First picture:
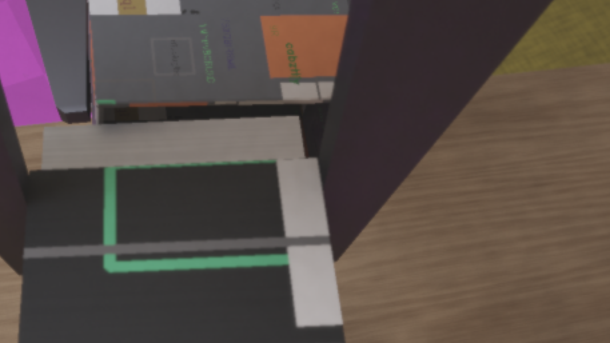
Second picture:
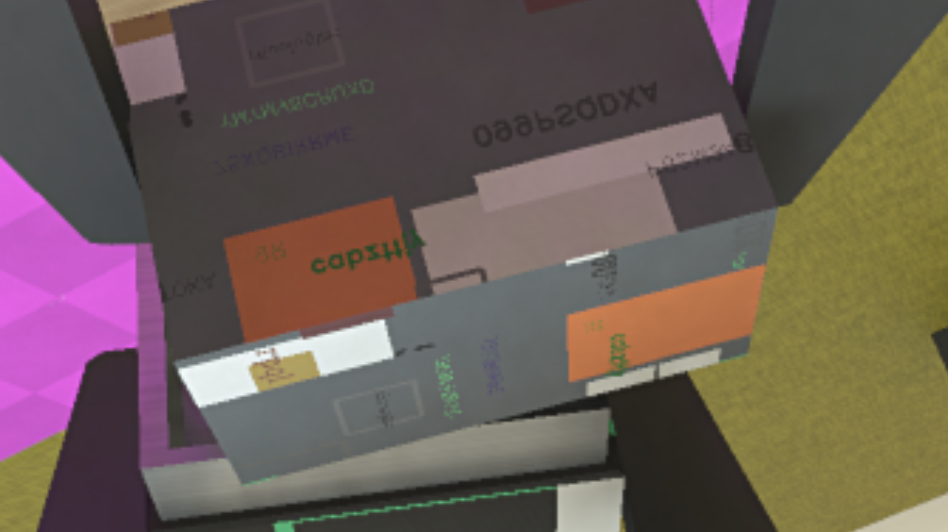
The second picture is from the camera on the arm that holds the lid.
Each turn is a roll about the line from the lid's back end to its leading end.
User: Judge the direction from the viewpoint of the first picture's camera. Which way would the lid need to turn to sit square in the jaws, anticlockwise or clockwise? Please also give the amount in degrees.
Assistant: anticlockwise, 11°
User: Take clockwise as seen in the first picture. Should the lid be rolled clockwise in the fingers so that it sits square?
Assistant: no
